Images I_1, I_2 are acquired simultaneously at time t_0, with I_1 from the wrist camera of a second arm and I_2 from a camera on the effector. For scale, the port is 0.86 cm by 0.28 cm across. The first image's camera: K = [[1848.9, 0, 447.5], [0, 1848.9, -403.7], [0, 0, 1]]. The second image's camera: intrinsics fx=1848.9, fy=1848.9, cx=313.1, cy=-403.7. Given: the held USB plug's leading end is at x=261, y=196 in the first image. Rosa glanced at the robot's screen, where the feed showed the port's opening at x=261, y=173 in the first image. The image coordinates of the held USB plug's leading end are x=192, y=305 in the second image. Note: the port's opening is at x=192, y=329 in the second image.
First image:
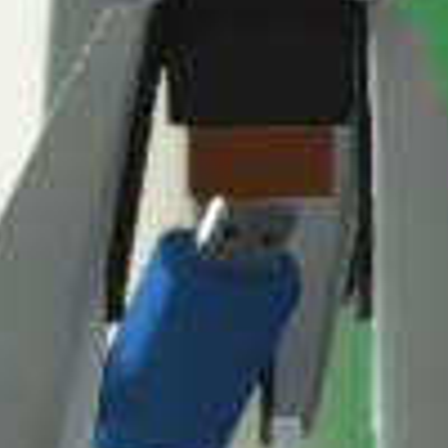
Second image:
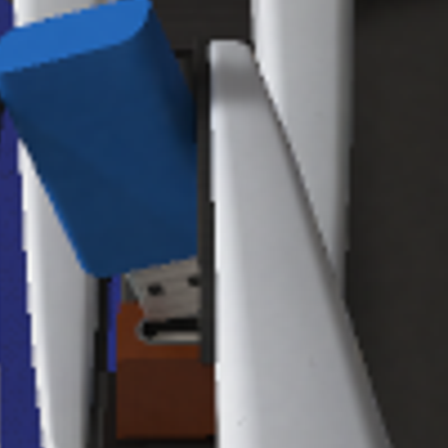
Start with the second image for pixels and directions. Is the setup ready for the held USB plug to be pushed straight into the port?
Not yet. Tilt the held USB plug's rear end 21.4° to the right, pivoting on its tip. Turn it 10.5° anticlockwise, as seen from its rear end. Then slide it straight in.

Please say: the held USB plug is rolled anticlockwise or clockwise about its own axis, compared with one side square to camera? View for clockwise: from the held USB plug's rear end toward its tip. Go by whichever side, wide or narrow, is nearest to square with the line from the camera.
Clockwise

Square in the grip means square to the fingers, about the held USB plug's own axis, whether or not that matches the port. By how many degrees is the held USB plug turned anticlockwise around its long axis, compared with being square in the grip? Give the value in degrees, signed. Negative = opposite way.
-10.7

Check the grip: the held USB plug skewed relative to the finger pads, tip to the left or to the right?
Right
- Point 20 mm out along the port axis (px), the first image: x=261, y=358
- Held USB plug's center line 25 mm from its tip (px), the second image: x=82, y=63
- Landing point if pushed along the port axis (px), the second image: x=192, y=330
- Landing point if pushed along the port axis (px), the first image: x=261, y=172
